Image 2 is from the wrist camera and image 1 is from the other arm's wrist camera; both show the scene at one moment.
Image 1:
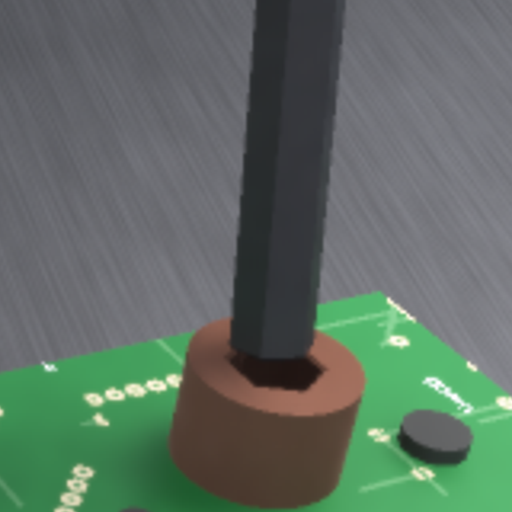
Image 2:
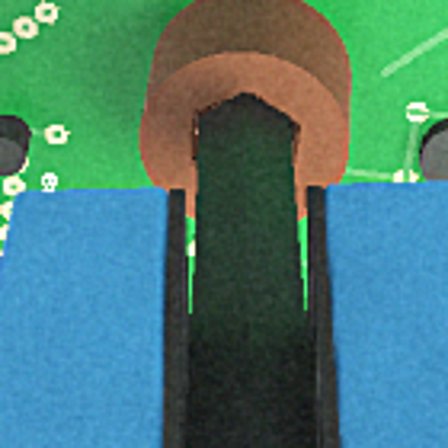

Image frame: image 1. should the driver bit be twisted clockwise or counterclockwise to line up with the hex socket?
clockwise
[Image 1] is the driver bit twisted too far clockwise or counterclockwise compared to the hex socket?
counterclockwise
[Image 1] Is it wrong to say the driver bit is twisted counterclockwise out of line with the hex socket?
No
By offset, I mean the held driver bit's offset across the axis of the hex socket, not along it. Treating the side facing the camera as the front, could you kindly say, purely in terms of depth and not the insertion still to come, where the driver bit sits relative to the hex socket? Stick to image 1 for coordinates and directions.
Behind it
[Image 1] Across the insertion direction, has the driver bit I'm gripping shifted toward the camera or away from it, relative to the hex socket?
It has shifted away from the camera.
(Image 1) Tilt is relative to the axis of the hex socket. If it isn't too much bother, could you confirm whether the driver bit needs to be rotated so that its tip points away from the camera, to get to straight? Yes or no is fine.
Yes
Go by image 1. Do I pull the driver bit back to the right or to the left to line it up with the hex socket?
right
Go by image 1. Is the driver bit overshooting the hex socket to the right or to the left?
left
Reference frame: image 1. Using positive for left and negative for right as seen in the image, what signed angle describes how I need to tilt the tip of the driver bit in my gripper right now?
7.7°
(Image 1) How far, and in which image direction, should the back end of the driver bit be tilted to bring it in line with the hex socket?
7.7° to the right
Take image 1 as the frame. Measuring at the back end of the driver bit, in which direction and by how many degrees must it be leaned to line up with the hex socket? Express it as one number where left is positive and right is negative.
-7.7°
